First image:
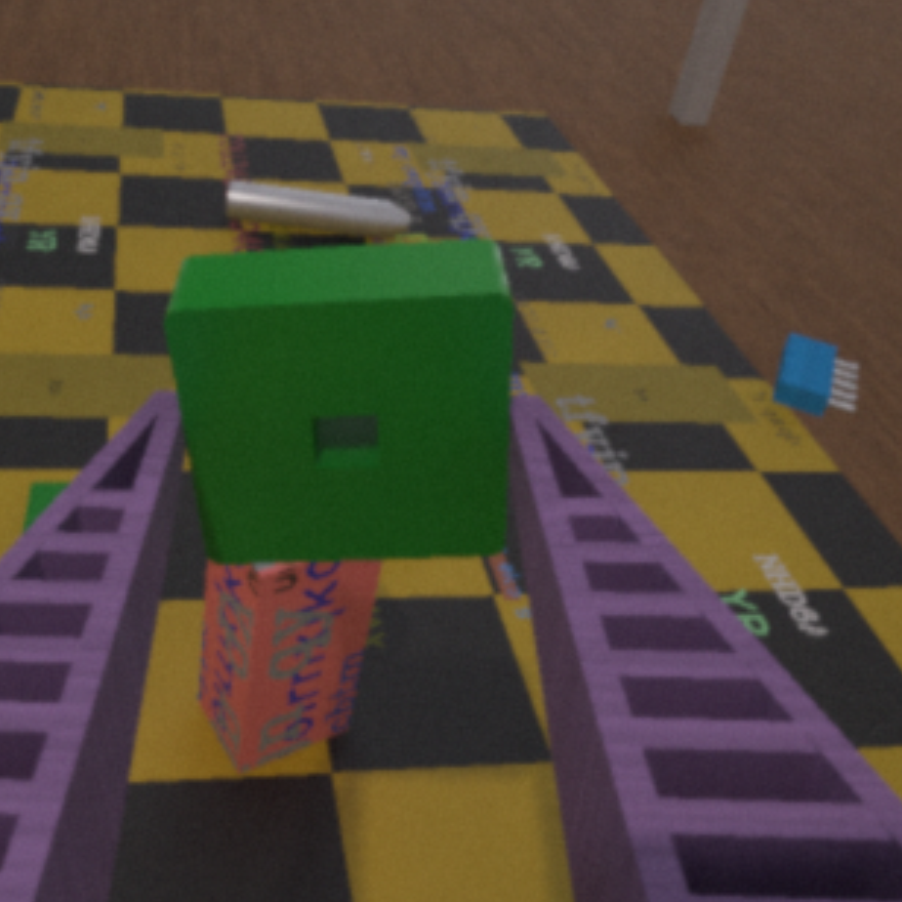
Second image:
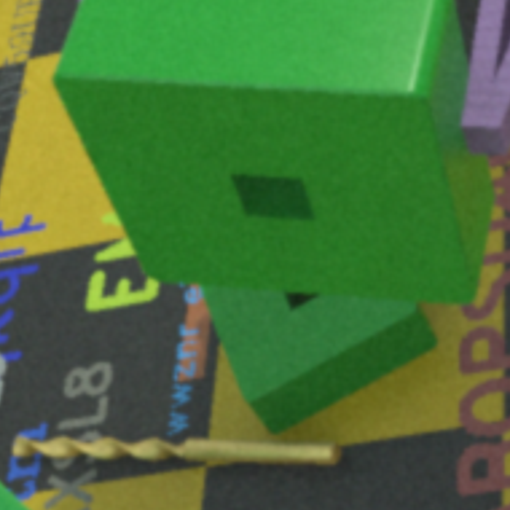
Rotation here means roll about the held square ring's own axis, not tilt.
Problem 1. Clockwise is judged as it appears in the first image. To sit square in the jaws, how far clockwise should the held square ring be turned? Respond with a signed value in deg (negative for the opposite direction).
4
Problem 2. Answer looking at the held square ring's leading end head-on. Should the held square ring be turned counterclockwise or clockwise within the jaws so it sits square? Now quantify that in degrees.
4° counterclockwise
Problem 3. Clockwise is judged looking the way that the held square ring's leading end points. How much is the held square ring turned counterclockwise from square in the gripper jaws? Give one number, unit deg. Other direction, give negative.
4
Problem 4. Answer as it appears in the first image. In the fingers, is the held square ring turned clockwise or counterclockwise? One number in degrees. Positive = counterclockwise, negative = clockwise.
4
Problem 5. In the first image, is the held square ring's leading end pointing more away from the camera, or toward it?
away
